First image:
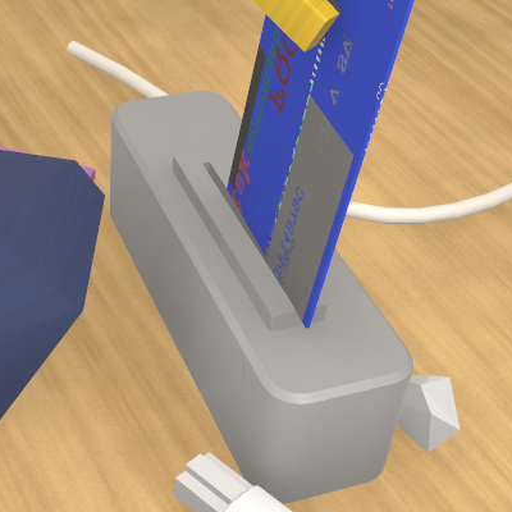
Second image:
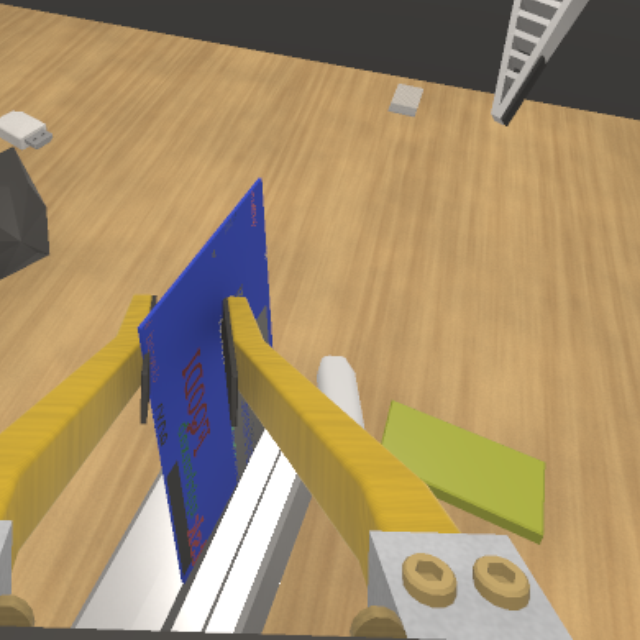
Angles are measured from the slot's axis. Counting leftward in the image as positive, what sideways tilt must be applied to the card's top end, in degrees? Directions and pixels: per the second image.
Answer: -5°

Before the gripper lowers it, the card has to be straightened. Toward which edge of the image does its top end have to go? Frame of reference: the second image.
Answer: Right

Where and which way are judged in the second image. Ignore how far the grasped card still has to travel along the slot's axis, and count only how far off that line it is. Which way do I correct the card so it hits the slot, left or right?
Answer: left

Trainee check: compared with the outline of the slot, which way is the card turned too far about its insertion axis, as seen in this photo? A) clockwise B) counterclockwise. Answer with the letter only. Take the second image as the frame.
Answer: A

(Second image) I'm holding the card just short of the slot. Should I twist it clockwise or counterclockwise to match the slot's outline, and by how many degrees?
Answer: Counterclockwise, 2 degrees.

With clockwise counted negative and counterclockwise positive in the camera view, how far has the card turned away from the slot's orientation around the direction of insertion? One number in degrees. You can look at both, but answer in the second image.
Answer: -2°

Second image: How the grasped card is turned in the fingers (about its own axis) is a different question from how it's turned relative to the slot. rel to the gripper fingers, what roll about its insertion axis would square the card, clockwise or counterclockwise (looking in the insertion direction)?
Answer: counterclockwise

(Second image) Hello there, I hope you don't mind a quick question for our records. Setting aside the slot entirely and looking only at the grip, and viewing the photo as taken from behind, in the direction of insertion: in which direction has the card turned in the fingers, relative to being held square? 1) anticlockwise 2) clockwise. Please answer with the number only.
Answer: 2

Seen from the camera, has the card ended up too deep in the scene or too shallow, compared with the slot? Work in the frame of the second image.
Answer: Too deep

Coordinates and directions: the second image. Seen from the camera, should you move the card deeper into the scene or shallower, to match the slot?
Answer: Shallower

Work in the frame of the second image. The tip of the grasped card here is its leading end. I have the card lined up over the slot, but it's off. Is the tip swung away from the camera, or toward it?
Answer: Toward the camera.
